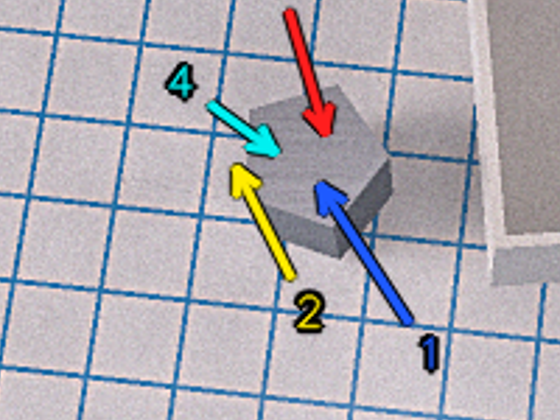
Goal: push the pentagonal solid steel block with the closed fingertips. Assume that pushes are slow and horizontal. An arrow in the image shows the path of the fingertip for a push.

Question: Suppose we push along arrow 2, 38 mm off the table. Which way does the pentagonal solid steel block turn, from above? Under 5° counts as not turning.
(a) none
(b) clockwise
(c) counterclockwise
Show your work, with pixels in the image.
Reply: The push goes from [290, 276] to [236, 169].
In the image, it goes mostly up.
The center of mass is at [315, 173]. Projected to the push's height, it's at [312, 159].
The push's line passes left of the center of mass.
Pushing up, left of the center of mass, turns it clockwise.
Answer: b
